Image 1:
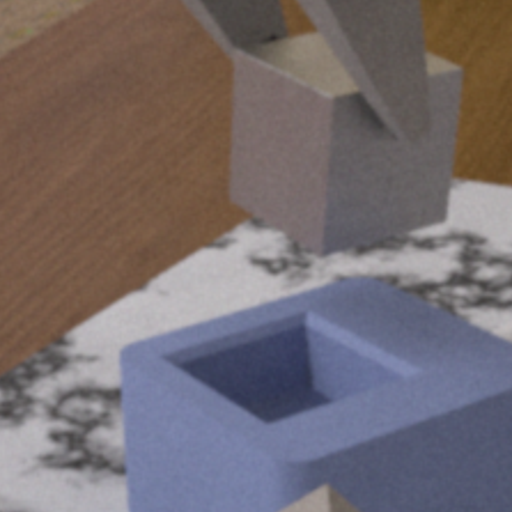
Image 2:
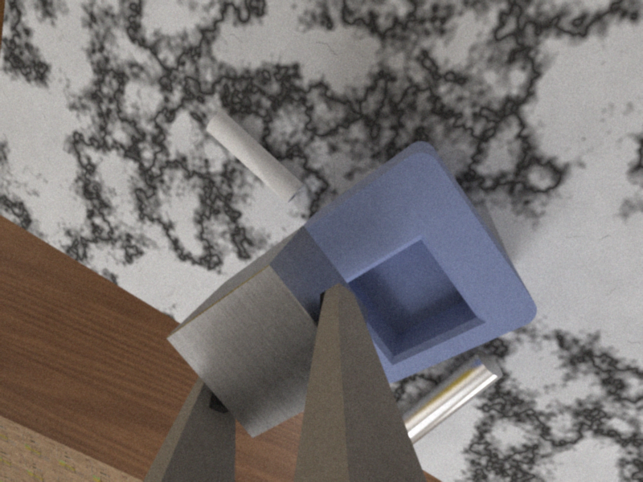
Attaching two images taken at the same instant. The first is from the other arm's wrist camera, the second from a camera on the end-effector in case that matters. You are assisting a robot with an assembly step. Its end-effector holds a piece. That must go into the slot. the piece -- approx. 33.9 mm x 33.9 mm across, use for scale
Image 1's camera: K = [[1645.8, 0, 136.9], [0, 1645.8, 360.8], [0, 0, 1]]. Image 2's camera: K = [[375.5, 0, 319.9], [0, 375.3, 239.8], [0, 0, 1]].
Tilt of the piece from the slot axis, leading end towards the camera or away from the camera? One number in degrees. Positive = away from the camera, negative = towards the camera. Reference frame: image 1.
4

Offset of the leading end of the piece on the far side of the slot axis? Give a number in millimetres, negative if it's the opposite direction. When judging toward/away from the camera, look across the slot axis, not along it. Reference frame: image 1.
35.2

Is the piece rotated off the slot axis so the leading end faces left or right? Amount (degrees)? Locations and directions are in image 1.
Left, 3°

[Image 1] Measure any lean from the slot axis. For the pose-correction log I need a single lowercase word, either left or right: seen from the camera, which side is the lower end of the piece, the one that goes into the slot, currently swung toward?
left

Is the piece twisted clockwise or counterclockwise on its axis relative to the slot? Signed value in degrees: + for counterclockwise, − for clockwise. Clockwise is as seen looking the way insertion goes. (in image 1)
0

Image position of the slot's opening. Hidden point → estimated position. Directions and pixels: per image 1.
(288, 363)

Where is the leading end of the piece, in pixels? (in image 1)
(336, 211)

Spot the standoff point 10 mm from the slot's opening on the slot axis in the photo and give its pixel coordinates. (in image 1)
(288, 319)

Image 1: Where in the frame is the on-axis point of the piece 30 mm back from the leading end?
(345, 81)

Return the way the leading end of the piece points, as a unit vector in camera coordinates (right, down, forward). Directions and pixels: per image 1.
[-0.01, 0.87, 0.50]

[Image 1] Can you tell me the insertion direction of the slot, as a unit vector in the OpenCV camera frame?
[0.05, 0.90, 0.43]

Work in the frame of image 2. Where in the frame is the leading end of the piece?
(294, 295)

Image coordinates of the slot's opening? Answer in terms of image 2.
(406, 304)

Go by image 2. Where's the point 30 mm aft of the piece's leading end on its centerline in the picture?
(266, 346)

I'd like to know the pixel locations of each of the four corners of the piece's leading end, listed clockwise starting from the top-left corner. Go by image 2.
(224, 282), (303, 225), (368, 310), (287, 358)

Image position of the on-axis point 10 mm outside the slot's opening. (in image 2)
(405, 318)

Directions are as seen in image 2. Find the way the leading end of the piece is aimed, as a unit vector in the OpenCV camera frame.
[0.17, -0.28, 0.94]

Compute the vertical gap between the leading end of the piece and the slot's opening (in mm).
20.4 mm

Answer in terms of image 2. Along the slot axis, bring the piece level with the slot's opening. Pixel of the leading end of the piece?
(311, 270)

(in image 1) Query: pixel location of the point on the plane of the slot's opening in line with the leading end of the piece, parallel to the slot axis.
(336, 296)
